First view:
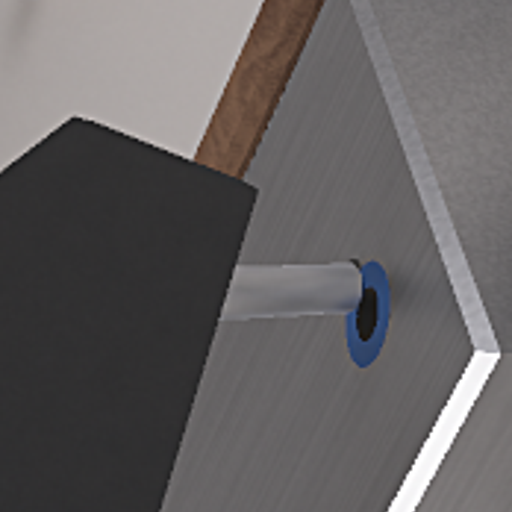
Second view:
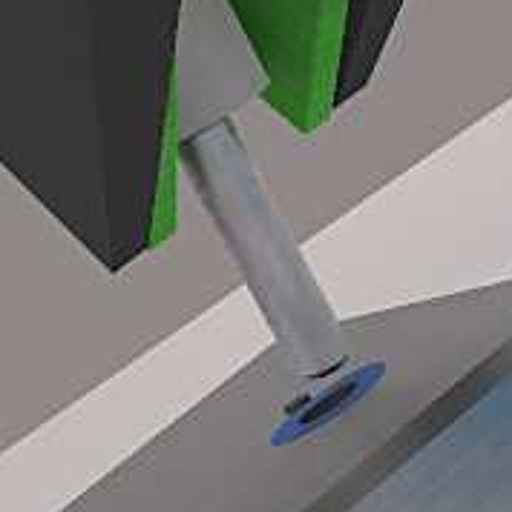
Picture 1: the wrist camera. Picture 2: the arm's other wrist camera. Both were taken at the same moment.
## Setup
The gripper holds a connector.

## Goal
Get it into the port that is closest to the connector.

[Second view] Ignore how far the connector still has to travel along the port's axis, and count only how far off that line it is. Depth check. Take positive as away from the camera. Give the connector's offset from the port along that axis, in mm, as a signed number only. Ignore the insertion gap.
+1.7
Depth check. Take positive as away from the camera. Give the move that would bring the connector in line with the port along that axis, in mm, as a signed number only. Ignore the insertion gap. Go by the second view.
-1.7
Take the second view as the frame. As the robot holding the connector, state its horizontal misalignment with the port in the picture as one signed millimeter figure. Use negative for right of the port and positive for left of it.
-1.3 mm
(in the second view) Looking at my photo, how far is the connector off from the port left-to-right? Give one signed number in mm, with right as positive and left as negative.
+1.3 mm
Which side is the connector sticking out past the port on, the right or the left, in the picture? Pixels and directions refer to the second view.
right
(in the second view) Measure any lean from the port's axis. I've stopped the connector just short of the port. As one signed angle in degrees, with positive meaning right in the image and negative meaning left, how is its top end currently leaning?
7°
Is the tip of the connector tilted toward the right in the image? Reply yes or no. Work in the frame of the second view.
no
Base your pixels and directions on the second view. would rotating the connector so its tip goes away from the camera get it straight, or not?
no
